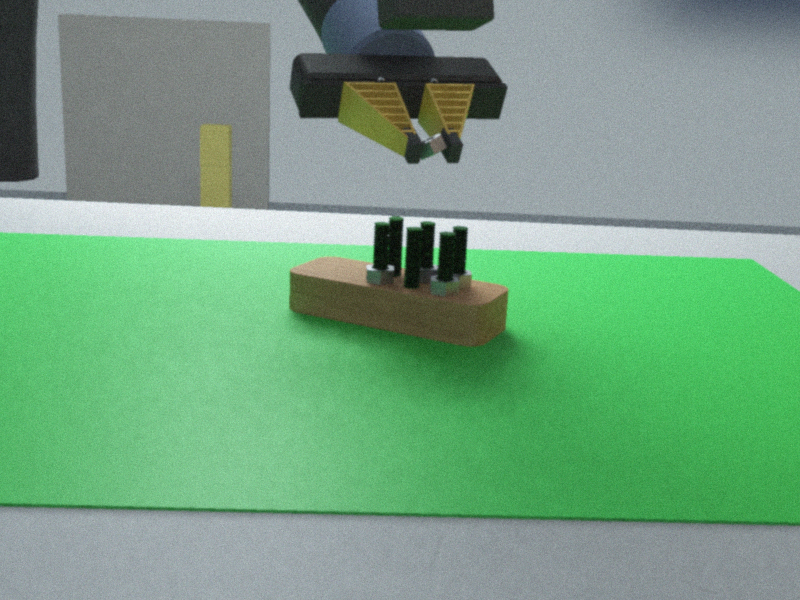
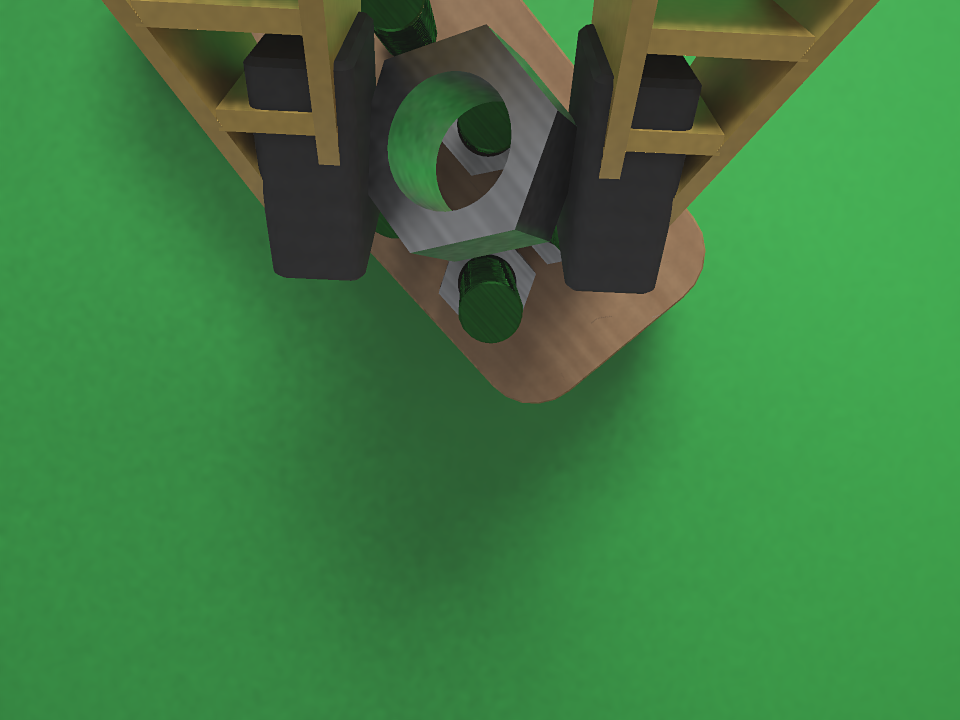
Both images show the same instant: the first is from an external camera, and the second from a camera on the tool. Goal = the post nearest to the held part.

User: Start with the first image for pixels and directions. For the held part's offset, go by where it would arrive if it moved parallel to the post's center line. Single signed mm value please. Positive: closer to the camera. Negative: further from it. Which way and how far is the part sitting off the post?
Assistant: 6.1
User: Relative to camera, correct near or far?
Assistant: Far
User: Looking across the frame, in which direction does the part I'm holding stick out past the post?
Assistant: To the right.
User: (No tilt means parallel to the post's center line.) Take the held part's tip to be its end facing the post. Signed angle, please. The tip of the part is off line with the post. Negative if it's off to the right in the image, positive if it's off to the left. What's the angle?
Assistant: -28°
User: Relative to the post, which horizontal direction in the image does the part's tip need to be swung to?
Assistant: Left
